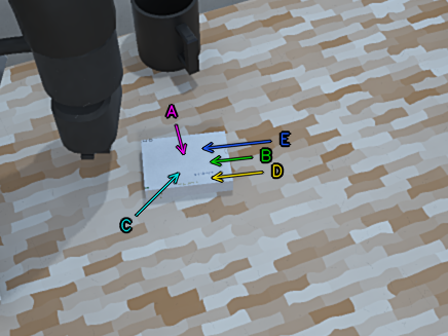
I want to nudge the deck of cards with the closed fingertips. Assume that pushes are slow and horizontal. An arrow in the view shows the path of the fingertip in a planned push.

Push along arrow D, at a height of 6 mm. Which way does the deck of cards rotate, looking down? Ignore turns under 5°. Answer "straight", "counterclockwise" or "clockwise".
clockwise
